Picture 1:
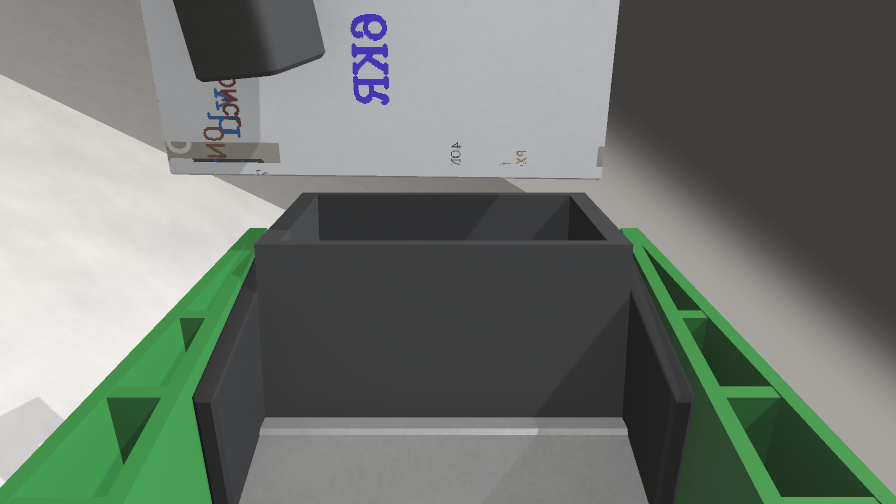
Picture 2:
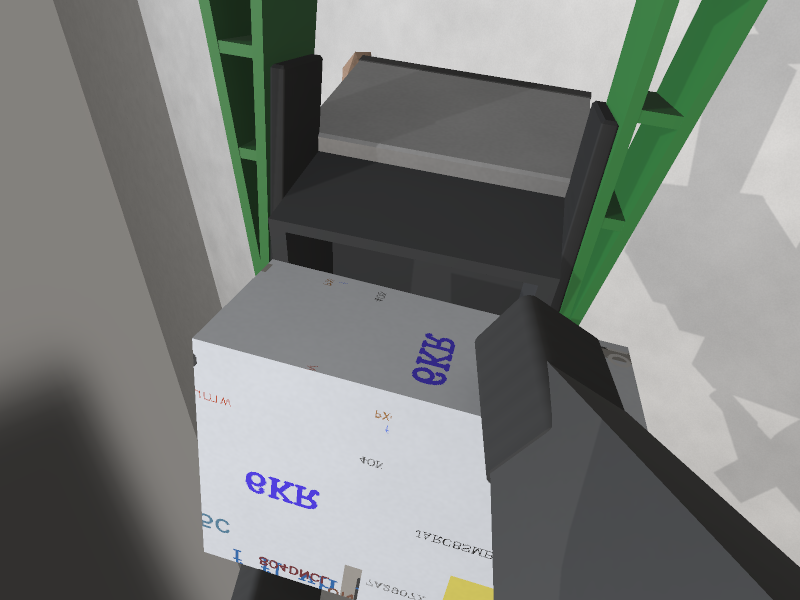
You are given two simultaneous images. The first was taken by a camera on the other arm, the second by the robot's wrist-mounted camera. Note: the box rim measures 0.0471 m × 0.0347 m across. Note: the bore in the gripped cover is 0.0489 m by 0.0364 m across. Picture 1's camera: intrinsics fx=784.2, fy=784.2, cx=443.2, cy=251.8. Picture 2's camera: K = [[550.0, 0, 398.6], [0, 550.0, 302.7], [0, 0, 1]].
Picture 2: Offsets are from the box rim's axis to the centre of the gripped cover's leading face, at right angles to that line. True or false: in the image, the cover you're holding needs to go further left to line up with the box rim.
True

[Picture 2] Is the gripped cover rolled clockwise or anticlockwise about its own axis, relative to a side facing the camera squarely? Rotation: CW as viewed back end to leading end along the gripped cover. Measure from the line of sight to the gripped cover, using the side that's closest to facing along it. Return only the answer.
anticlockwise

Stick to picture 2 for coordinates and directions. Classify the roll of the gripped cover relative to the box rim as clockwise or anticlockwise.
clockwise

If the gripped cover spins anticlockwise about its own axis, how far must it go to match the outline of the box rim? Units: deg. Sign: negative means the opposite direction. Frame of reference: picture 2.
1.7

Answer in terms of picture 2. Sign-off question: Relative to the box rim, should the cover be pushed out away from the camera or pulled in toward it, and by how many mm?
In toward the camera, 3.8 mm

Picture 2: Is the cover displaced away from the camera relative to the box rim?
Yes

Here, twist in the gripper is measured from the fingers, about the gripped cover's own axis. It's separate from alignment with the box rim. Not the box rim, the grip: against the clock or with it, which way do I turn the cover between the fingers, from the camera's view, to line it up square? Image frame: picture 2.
with

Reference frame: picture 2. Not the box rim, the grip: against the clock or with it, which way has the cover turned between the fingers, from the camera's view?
against

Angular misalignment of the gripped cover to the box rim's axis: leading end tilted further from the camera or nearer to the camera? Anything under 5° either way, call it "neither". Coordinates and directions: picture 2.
further

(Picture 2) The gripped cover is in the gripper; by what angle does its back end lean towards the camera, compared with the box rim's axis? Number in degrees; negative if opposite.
13.1

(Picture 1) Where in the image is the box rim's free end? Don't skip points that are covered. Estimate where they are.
[443, 214]

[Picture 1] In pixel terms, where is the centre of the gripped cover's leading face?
[397, 123]

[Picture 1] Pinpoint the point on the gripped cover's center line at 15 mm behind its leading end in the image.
[395, 19]

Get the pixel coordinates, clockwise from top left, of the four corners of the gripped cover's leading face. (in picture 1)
[251, 83], [565, 85], [601, 180], [170, 175]

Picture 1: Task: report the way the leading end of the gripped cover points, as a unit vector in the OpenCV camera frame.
[0.00, 0.88, 0.47]

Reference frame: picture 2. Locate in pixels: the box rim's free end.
[401, 324]

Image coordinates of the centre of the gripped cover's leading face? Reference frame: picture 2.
[420, 404]

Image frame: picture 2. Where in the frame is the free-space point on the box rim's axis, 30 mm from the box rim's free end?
[349, 471]

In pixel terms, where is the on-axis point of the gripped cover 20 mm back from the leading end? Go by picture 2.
[392, 498]

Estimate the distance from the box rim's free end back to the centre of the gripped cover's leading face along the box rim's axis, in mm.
12.7 mm

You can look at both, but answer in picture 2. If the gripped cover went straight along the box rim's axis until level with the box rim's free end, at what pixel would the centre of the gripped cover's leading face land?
[435, 350]

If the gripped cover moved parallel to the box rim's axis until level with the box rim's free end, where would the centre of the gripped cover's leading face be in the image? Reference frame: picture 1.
[399, 208]

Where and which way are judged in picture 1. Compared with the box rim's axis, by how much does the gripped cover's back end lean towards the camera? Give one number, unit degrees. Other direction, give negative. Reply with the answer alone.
13.2

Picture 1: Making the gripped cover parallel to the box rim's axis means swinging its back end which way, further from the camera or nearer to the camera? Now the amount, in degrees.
further, 13.2°
